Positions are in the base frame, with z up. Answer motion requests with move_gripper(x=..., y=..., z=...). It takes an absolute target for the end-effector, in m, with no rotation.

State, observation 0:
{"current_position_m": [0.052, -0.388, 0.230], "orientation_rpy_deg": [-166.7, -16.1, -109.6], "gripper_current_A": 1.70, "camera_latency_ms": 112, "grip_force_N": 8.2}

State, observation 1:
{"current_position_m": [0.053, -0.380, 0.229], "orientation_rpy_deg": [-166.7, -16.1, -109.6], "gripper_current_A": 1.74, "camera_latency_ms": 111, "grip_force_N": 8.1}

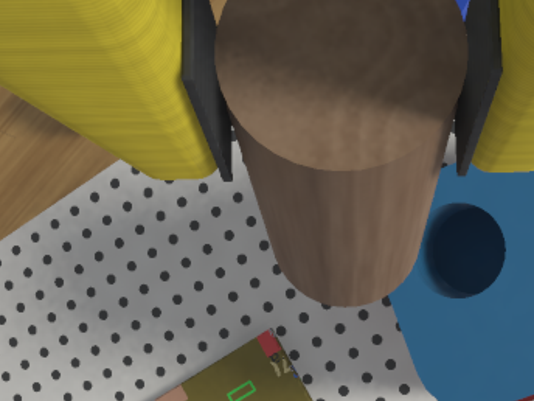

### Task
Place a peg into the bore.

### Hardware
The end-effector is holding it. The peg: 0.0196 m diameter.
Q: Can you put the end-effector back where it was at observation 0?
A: move_gripper(x=0.052, y=-0.388, z=0.230)
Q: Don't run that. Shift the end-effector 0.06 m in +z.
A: move_gripper(x=0.053, y=-0.380, z=0.289)
